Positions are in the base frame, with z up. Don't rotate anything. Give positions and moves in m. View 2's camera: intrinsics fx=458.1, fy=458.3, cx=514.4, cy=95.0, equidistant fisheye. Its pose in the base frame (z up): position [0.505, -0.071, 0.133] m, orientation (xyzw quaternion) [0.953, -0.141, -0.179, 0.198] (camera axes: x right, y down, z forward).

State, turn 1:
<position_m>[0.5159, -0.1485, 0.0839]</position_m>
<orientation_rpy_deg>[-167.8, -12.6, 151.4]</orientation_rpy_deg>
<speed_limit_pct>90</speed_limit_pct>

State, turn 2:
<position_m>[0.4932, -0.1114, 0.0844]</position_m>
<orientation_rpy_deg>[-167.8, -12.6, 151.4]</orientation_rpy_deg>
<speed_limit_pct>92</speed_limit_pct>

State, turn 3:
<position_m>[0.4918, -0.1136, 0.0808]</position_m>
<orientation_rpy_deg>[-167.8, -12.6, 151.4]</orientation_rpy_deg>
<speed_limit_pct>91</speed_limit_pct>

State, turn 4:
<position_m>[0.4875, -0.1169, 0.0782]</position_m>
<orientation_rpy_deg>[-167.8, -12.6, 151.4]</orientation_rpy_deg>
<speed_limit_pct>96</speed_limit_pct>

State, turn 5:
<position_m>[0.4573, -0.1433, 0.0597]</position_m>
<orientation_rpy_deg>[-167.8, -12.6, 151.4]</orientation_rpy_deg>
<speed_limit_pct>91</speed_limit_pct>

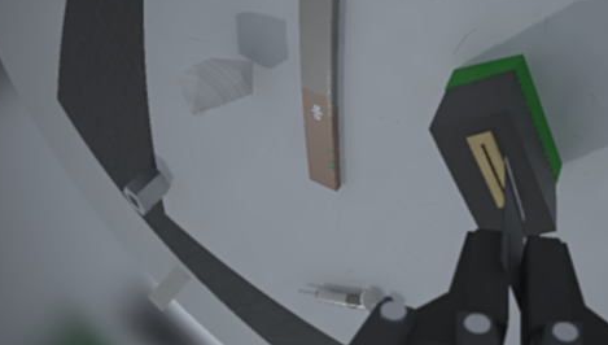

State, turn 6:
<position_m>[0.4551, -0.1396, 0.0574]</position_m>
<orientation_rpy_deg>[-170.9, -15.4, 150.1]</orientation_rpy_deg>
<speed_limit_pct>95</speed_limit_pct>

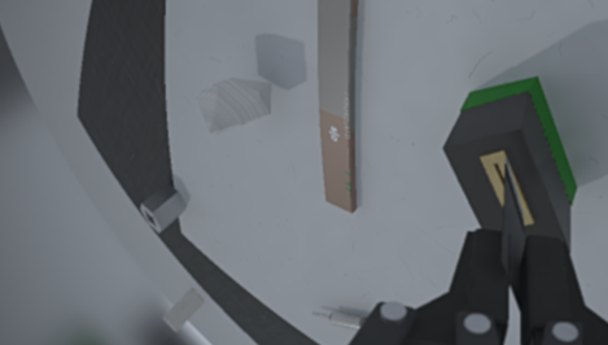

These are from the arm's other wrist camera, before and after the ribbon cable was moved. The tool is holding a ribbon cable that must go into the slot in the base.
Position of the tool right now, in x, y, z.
[0.4551, -0.1396, 0.0574]
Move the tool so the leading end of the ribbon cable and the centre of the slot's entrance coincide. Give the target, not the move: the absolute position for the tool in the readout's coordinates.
[0.4497, -0.1439, 0.0534]
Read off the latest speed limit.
95%
